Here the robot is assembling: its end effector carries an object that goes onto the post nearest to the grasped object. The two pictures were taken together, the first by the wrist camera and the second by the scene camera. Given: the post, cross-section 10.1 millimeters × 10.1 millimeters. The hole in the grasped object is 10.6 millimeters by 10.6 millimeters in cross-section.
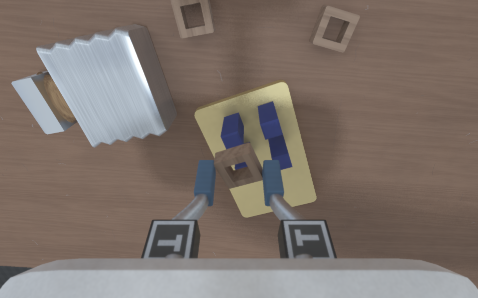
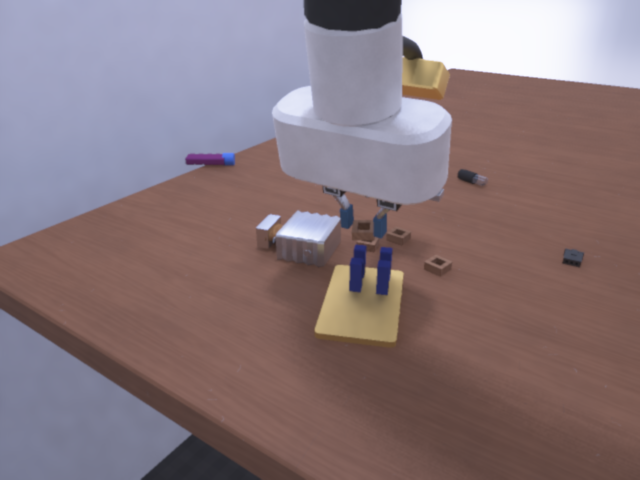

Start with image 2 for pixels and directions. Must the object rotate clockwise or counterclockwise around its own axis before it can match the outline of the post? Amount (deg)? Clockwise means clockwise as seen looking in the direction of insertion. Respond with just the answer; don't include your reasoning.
clockwise, 3 degrees

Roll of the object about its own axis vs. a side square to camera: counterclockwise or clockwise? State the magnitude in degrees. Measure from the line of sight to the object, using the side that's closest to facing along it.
clockwise, 6 degrees

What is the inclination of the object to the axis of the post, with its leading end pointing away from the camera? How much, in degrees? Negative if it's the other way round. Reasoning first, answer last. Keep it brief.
If it were straight, the object would be seen about 62° from end-on
It's seen about 55° from end-on
Its back end leans 62 - 55 = 7° closer to the camera, so its leading end points farther from the camera
Answer: +7

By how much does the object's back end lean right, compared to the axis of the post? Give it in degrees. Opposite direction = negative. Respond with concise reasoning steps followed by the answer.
Leading end at [363, 234]
10 mm back along its center line: [363, 224]
If it were straight, that would be at [364, 223]
The difference has a component of 0.8 px left
At about 1.21 px/mm, that's 0.8 / 1.21 = 0.7 mm
Its back end leans asin(0.7 / 10) = 4° that way, so its leading end points right
Answer: -4

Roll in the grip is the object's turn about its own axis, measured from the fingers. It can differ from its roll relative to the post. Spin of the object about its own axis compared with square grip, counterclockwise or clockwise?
counterclockwise

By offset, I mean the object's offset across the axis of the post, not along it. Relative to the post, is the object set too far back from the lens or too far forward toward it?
Too far forward toward the lens, 3.9 mm.
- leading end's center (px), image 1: [239, 160]
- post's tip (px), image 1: [232, 142]
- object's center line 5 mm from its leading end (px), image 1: [239, 167]
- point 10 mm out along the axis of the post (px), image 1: [231, 151]
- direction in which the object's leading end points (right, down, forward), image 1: [0.02, -0.63, 0.77]
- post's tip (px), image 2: [360, 247]
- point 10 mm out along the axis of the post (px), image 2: [360, 237]
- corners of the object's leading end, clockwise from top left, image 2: [353, 227], [375, 228], [374, 241], [351, 240]
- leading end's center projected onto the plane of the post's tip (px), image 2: [363, 249]
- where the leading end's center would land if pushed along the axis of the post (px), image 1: [239, 145]
